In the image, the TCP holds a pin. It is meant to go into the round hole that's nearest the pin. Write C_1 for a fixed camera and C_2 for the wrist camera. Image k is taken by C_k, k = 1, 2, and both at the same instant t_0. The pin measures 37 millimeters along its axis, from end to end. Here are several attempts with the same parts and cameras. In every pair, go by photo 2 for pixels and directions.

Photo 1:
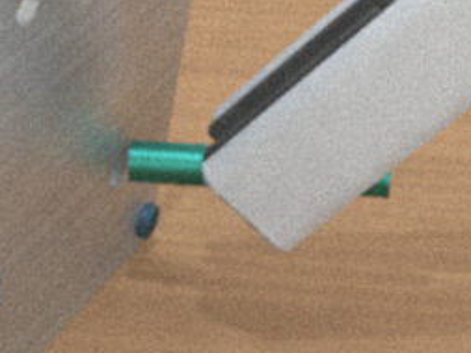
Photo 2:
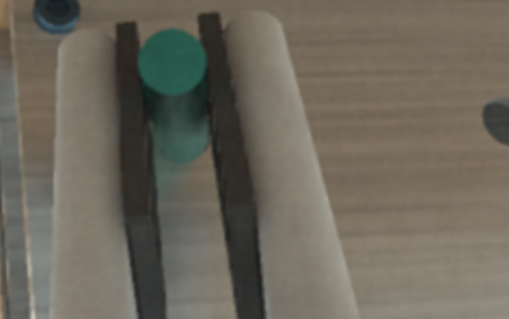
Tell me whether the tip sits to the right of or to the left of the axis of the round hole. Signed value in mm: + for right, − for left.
-1.0
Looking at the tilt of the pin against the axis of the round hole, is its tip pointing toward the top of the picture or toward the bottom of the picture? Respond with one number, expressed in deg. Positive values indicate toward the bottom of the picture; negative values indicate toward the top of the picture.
-10

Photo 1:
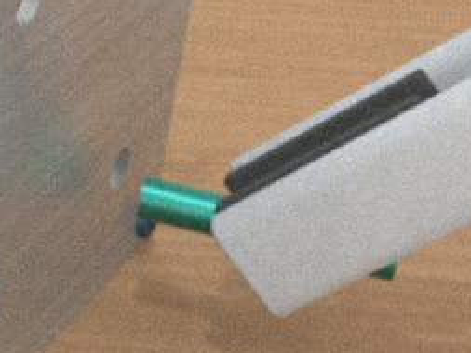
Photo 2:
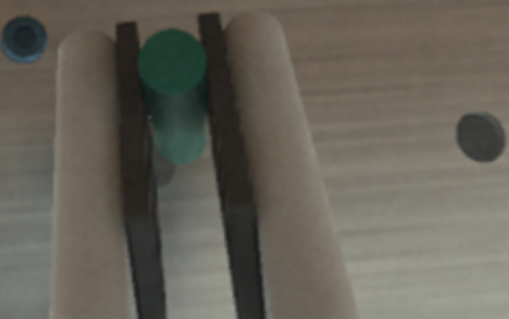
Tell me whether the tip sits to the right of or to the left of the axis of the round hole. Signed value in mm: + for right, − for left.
+2.7
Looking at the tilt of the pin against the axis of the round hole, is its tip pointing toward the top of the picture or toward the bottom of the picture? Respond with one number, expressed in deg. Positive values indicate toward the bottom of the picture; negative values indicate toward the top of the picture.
0

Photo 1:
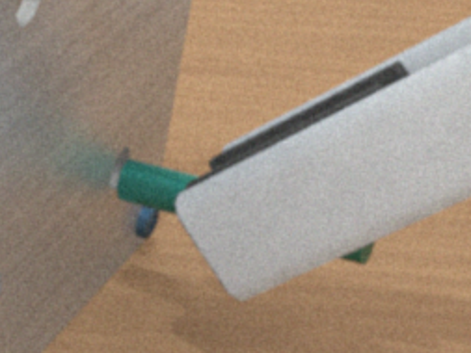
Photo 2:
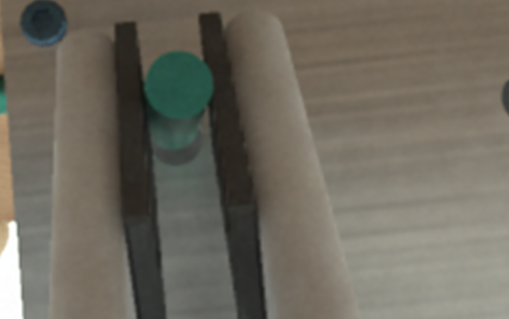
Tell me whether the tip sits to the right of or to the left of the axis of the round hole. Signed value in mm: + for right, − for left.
-0.3
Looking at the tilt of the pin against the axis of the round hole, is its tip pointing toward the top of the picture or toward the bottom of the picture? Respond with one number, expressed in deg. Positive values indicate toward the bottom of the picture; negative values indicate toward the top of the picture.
-5

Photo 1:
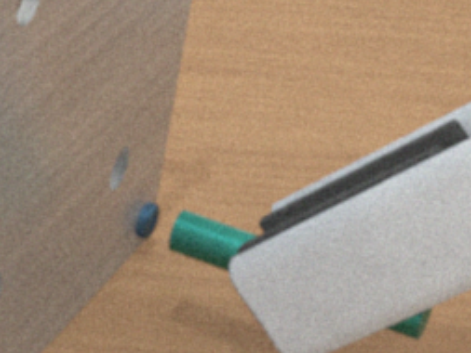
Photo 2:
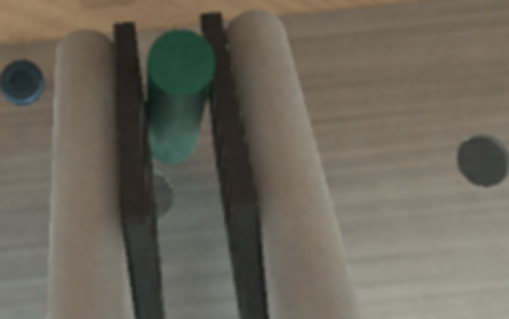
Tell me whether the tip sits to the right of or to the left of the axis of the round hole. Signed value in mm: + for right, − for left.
+3.2
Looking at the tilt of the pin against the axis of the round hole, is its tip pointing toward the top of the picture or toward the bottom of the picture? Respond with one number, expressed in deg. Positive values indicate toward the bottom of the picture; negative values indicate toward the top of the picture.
0

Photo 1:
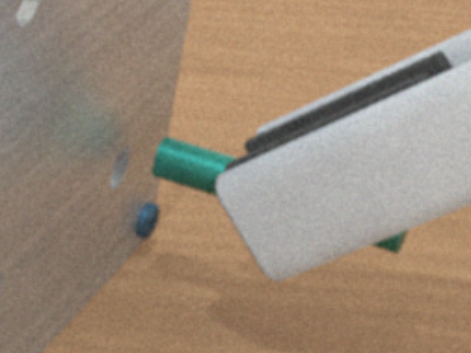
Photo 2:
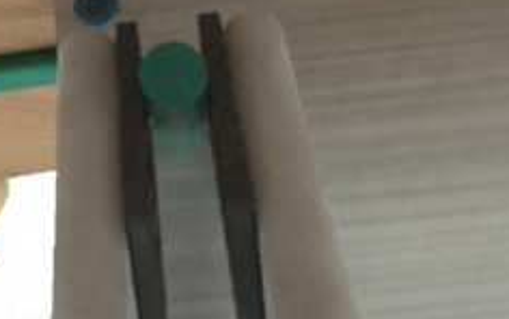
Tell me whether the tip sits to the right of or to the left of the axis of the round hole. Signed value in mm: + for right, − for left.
-5.9
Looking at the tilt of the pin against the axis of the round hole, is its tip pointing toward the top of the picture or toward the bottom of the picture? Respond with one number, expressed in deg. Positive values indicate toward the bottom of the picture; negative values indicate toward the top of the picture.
0

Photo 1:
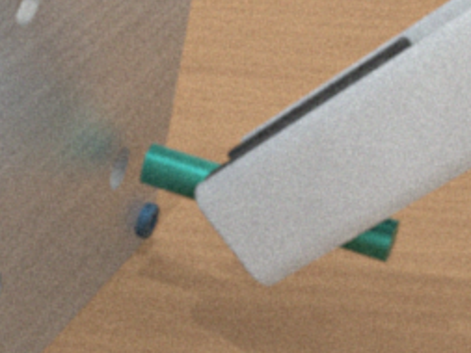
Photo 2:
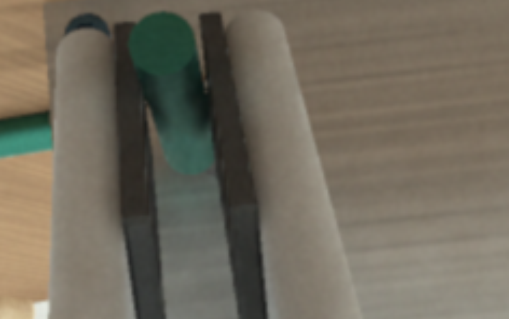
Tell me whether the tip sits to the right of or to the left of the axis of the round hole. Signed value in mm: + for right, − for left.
-3.5
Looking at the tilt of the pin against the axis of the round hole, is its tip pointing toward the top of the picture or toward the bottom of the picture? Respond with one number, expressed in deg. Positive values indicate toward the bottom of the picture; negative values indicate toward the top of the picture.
+1
